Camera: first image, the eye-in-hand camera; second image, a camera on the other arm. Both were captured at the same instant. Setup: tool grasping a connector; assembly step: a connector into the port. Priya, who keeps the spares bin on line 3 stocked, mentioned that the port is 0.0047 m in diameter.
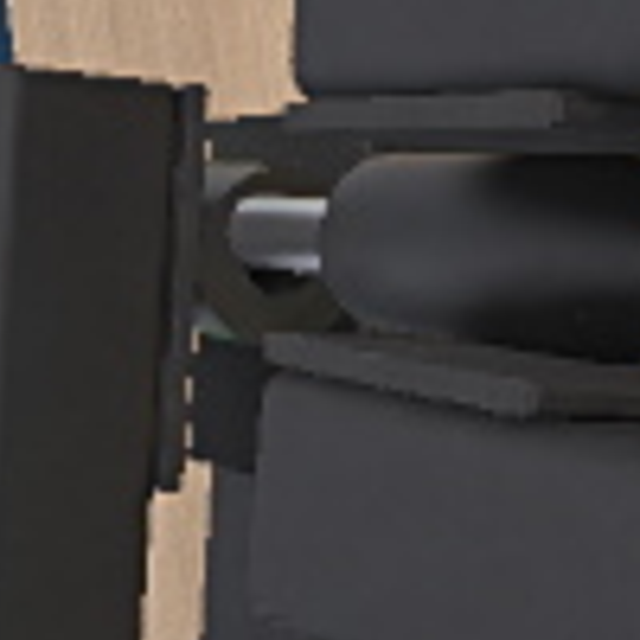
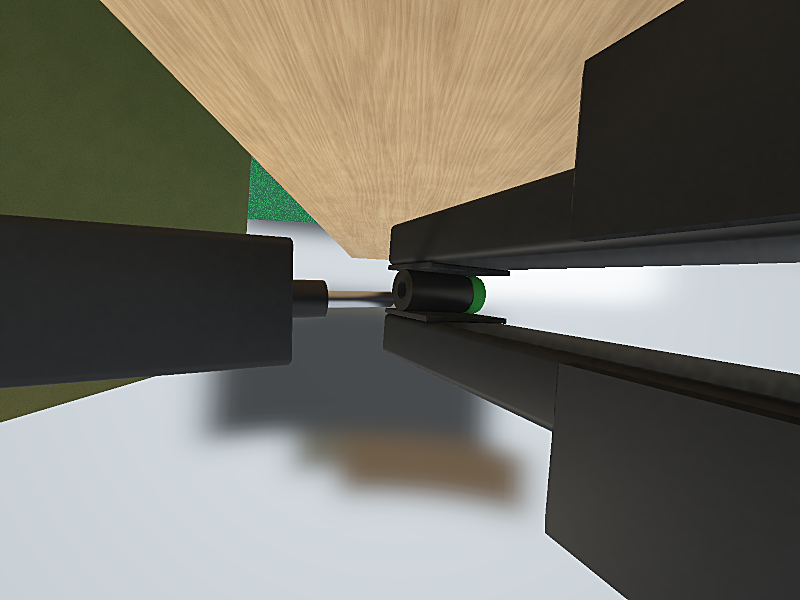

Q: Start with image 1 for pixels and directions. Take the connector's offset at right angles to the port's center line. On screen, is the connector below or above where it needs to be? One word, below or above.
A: above

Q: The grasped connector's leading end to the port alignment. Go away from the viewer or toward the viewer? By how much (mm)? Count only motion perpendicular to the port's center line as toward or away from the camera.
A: 3 mm away

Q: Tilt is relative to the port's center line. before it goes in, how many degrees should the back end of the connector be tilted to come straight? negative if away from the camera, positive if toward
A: -3°

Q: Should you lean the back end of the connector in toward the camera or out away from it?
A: away

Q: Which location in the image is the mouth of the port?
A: (280,257)

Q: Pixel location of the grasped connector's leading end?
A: (256,230)

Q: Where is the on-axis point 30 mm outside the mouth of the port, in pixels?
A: (566,303)

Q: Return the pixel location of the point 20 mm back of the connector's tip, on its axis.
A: (416,243)

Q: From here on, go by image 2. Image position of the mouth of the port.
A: (401,289)

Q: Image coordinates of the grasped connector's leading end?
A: (392,299)

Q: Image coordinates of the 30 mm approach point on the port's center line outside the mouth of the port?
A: (280,281)

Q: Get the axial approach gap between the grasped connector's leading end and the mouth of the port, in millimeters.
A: 2

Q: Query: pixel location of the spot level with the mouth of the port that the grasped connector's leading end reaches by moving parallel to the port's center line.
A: (398,299)

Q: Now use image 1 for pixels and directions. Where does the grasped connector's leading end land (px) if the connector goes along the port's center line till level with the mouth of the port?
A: (243,228)
